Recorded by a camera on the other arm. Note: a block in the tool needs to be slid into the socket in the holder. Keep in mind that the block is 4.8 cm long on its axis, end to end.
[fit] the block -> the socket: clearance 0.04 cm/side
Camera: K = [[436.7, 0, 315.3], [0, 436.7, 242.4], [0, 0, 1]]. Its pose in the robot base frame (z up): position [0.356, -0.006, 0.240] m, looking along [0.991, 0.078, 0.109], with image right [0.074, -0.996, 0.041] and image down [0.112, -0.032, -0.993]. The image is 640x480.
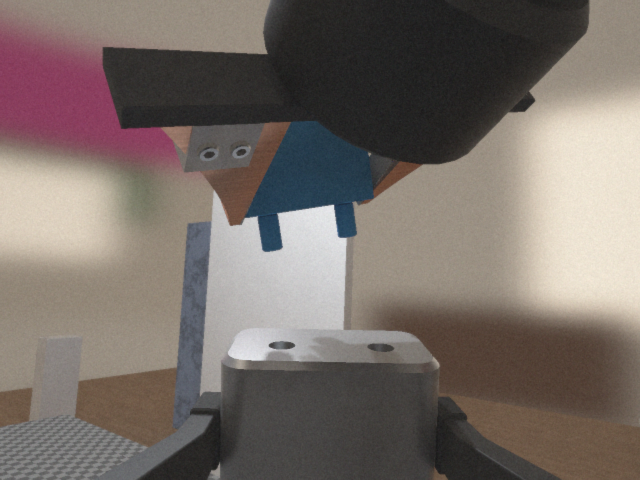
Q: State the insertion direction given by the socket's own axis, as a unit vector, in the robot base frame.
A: [0.19, 0.00, -0.98]

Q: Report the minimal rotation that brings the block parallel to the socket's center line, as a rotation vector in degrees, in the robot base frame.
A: [9, 3, 2]

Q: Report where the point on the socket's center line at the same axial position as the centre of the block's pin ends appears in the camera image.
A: (334, 252)

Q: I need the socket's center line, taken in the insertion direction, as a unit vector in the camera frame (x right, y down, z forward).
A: [-0.03, 1.00, 0.08]

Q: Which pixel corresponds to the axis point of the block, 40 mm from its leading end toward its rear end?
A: (295, 133)

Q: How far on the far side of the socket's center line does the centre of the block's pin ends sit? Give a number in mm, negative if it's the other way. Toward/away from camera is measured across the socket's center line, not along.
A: +32.1

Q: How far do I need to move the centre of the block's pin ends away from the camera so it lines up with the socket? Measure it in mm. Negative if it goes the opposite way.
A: -32.1

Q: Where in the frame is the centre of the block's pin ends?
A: (311, 243)

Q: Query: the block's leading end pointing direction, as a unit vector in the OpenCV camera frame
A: [0.14, 0.98, 0.11]

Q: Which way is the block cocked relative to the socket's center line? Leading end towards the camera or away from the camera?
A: away

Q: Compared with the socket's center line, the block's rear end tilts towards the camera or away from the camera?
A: towards

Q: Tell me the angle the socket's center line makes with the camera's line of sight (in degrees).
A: 72 degrees

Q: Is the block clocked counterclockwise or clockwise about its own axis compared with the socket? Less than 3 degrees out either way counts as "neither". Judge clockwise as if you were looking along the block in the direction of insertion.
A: counterclockwise

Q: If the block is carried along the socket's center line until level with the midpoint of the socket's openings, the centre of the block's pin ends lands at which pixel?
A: (309, 318)

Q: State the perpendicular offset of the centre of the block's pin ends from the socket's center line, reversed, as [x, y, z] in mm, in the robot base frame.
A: [-31.0, -9.6, -5.9]

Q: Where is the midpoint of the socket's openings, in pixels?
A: (331, 346)

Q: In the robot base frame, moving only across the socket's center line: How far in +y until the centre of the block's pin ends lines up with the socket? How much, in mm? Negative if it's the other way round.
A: -9.6

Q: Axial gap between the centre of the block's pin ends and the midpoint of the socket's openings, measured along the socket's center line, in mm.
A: 28.4 mm

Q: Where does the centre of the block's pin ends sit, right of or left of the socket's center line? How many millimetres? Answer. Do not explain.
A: left, 7.5 mm

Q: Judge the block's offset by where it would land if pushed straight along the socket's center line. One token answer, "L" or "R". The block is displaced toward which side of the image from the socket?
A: L

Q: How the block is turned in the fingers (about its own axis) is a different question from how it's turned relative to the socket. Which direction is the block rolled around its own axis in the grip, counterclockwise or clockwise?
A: clockwise

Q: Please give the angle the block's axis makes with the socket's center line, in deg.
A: 10 degrees
